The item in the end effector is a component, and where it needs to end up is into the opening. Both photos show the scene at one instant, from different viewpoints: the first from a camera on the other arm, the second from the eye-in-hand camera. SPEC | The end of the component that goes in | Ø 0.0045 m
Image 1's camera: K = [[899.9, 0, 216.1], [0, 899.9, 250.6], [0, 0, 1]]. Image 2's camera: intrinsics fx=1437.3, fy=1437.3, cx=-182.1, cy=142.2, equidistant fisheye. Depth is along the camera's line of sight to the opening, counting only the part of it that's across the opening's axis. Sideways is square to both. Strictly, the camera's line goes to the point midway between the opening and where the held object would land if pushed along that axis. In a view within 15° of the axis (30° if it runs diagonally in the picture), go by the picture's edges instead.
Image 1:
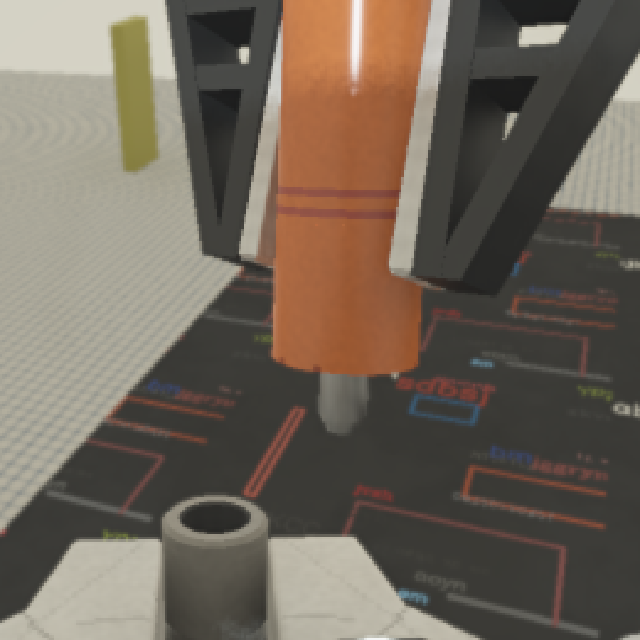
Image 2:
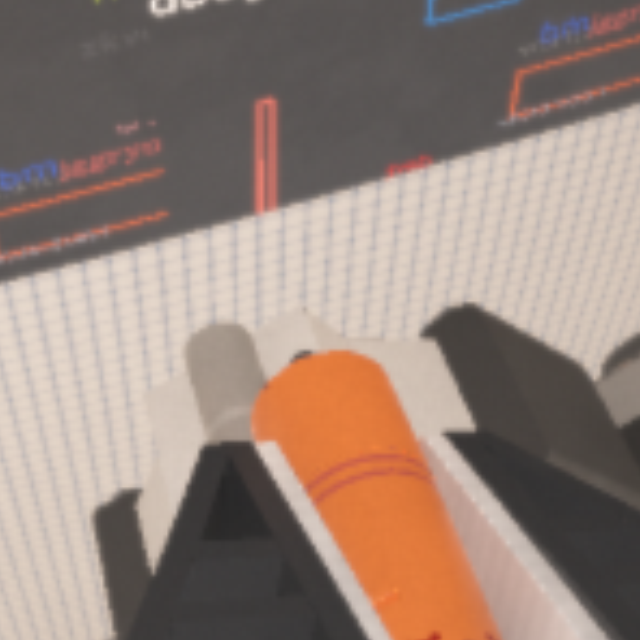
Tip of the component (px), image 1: (342, 430)
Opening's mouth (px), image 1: (215, 516)
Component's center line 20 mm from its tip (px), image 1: (349, 219)
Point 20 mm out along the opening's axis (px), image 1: (212, 263)
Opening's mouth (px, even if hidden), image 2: (262, 494)
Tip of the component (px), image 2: (303, 361)
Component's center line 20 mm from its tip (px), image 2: (360, 509)
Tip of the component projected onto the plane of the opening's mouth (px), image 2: (300, 355)
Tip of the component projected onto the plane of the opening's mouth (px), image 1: (341, 439)
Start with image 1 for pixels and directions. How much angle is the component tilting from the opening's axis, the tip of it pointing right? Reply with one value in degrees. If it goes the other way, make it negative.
-1
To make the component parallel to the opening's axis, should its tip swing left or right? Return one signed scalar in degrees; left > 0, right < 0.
-1
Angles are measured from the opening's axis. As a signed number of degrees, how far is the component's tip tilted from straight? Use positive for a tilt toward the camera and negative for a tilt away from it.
+4°
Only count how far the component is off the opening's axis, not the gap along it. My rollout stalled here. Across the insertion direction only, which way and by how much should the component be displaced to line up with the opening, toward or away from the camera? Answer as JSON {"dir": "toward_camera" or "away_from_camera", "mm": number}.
{"dir": "toward_camera", "mm": 16.5}
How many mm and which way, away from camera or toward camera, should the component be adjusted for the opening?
16.5 mm toward the camera.
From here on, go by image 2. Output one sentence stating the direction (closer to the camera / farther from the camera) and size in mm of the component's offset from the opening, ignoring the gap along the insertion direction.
The component is 18.0 mm closer to the camera.
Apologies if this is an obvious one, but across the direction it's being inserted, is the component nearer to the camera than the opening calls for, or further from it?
nearer
